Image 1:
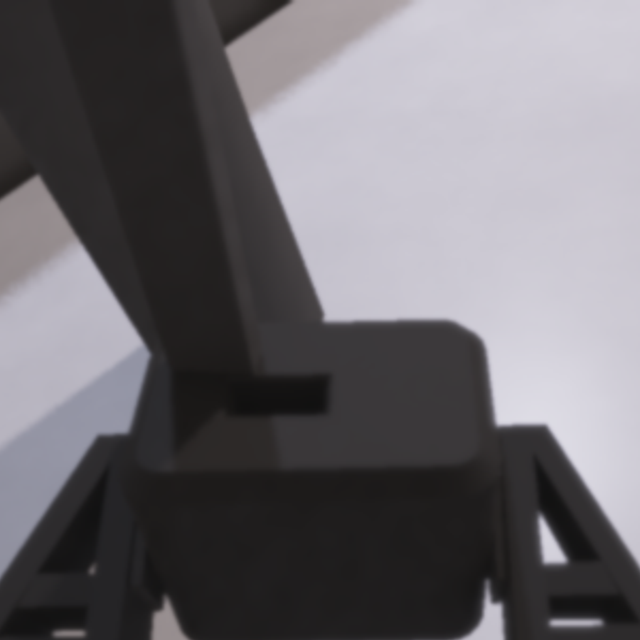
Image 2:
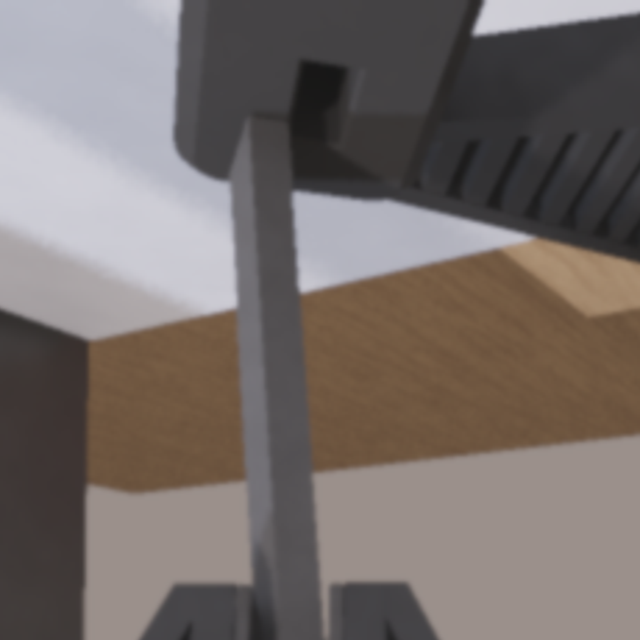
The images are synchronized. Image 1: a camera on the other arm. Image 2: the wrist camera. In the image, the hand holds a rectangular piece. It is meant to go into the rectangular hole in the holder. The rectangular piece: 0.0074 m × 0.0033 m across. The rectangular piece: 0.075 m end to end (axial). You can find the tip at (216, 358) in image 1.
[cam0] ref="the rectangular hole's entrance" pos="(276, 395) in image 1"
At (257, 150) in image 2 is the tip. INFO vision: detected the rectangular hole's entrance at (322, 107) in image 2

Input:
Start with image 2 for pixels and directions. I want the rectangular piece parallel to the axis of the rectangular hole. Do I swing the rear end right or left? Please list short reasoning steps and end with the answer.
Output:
Tip at (257, 150)
30 mm back along its center line: (278, 480)
If it were straight, that would be at (248, 479)
The difference has a component of 29.7 px right
At about 12.89 px/mm, that's 29.7 / 12.89 = 2.3 mm
Its rear end leans asin(2.3 / 30) = 4° that way, so its tip points left
So: left

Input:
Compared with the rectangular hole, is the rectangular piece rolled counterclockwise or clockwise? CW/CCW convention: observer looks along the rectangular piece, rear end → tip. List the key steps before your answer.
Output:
Across its tip, its midline runs from (238, 147) to (276, 153)
Matched to the rectangular hole, that would run from (238, 148) to (277, 151)
So it's rolled about 7° clockwise
So: clockwise

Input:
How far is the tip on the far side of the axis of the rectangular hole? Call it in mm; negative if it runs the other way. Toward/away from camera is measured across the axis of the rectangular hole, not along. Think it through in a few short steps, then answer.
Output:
Image 2: tip at (257, 150), rectangular hole at (322, 107)
Image 1: tip at (216, 358), rectangular hole at (276, 395)
Let g be the gap along the axis, d the offset away from image 2's camera, and s the offset to the right in image 2
s ≈ -5.3 mm
In image 2 it looks 3.4 mm out along the axis: 0.75 g + 0.66 d + 0.02 s = 3.4
In image 1 it looks -4.6 mm across the axis (right is positive): -1.0 d - 0.06 s = -4.6
Solving: g = 0.3 mm, d = 4.9 mm
So: 4.9
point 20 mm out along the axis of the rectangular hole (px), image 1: (237, 167)
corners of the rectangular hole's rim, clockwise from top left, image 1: (228, 378), (328, 376), (326, 411), (222, 414)
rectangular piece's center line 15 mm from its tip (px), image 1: (176, 207)
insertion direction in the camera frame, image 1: [0.02, 0.65, 0.76]
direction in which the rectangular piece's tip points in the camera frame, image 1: [0.01, 0.58, 0.81]
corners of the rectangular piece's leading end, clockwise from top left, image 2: (248, 115), (288, 122), (266, 181), (229, 175)
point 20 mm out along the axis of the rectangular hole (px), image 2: (320, 329)
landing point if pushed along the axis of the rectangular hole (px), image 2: (257, 146)
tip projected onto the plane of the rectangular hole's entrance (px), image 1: (216, 361)

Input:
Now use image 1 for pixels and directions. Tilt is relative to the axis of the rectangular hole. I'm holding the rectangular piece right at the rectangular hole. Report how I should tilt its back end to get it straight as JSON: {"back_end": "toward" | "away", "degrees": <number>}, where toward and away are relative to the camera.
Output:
{"back_end": "away", "degrees": 4}

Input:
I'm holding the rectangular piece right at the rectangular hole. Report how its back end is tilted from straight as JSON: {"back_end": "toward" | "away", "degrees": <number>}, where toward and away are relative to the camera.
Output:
{"back_end": "toward", "degrees": 4}
